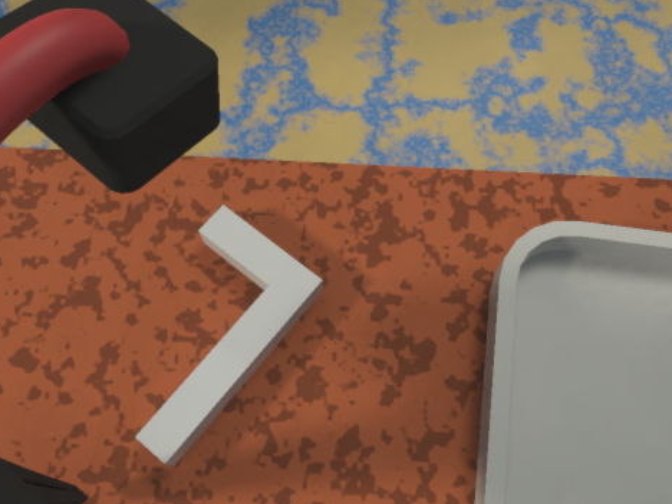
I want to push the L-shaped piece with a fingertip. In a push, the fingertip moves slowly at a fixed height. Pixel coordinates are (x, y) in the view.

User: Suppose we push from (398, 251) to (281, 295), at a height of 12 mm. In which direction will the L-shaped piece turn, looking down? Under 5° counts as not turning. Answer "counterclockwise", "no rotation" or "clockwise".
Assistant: no rotation
